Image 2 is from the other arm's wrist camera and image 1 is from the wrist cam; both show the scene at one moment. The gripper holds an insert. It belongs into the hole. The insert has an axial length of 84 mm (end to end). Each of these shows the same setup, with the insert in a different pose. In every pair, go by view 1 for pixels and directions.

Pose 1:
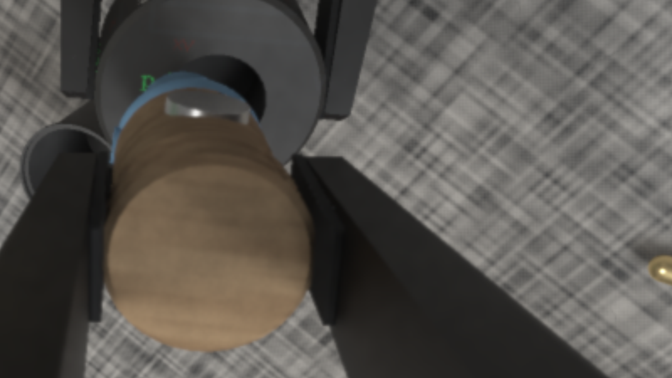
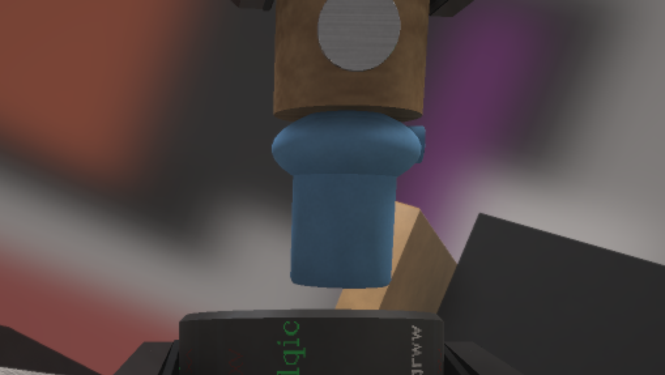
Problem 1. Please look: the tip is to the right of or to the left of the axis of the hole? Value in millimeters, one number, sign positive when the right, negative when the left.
-8.4
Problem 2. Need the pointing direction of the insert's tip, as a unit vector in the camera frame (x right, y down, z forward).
[0.02, -0.35, 0.94]
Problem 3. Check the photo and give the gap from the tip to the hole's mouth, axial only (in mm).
7.2 mm

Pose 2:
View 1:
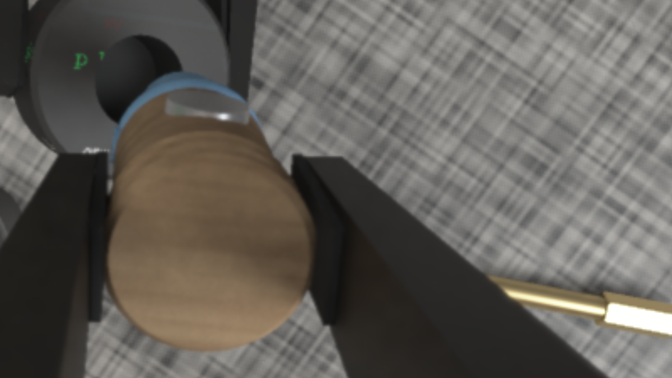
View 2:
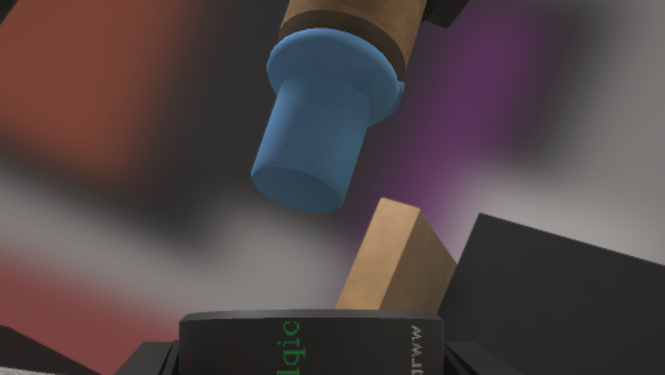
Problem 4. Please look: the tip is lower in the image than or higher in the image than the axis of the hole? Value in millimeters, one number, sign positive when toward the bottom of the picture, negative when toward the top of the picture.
5.3
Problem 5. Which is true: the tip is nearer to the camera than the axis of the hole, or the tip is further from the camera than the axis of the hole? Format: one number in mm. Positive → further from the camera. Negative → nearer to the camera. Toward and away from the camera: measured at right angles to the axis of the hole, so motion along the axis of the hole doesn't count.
2.0
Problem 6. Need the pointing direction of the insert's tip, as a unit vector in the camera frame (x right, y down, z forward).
[0.02, -0.35, 0.94]
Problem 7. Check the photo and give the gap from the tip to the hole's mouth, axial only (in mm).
28.9 mm

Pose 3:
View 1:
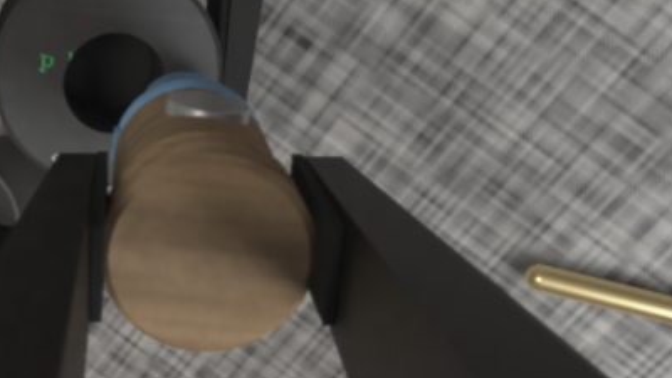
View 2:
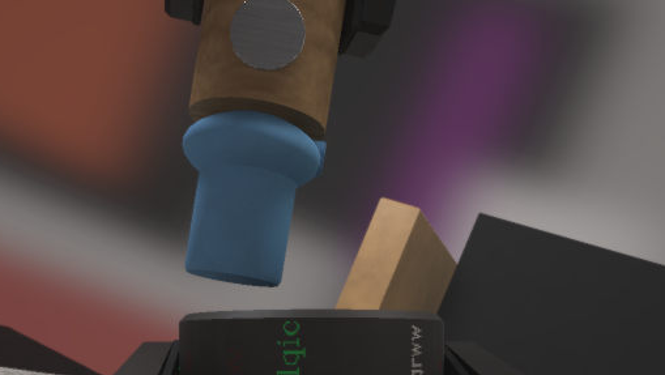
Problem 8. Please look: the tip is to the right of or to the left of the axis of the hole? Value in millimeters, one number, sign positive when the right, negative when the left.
15.2
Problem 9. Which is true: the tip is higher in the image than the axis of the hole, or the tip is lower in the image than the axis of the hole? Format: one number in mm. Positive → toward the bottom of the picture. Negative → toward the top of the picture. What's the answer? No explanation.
6.3
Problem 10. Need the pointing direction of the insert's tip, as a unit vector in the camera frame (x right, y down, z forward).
[0.02, -0.35, 0.94]
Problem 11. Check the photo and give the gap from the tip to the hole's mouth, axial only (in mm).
8.6 mm

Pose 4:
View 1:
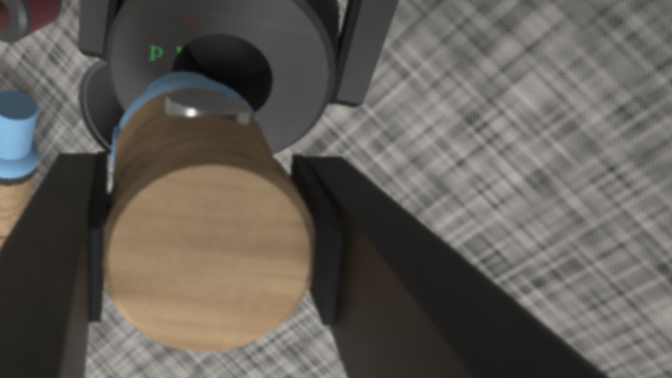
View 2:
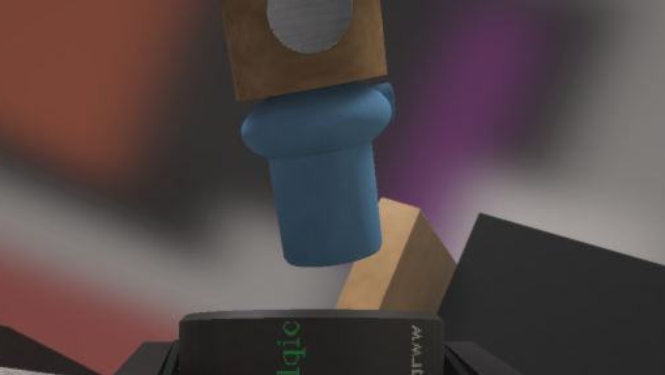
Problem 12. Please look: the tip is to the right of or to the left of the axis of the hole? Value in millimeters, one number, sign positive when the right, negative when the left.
-6.8
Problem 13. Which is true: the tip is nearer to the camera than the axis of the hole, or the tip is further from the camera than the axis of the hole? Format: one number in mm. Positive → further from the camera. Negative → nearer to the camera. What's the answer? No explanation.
4.0
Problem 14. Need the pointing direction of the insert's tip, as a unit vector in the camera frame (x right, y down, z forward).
[0.02, -0.35, 0.94]
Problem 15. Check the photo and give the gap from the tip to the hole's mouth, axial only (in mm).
14.3 mm
